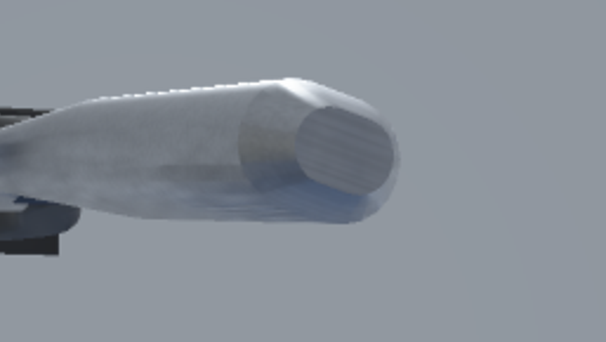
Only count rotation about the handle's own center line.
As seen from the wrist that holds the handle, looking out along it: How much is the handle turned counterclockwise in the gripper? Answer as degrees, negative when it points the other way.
15.4

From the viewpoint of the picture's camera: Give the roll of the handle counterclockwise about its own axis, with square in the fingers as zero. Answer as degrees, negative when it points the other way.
-15.4

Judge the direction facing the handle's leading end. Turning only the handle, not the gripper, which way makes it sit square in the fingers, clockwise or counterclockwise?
Counterclockwise
